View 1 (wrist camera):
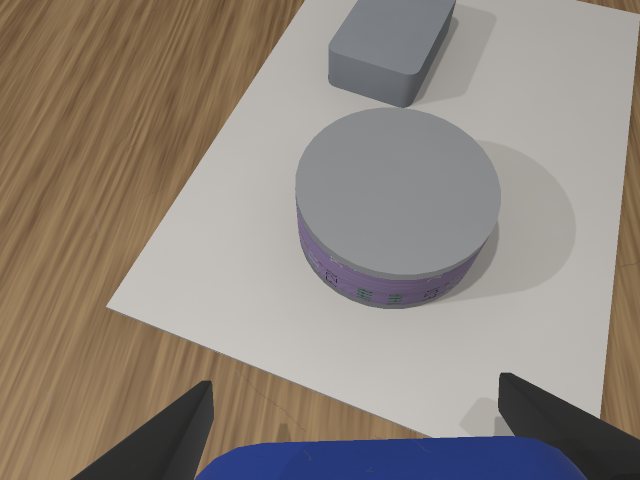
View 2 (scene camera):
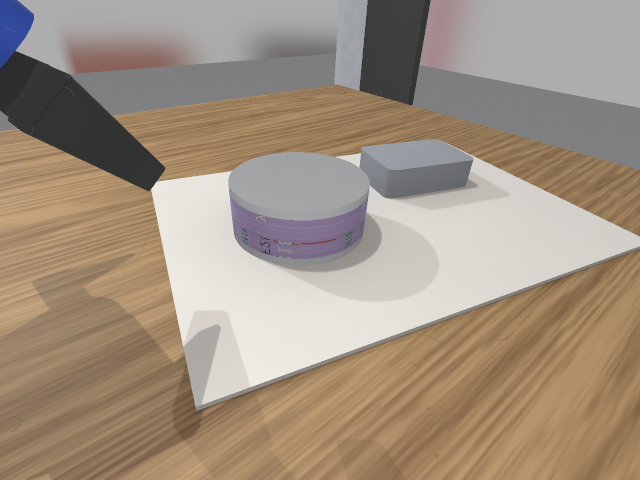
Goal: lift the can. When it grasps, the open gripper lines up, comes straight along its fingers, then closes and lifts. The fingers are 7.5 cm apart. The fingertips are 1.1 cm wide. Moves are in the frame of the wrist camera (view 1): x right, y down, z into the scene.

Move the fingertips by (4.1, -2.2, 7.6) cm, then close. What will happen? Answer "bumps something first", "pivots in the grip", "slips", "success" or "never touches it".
bumps something first
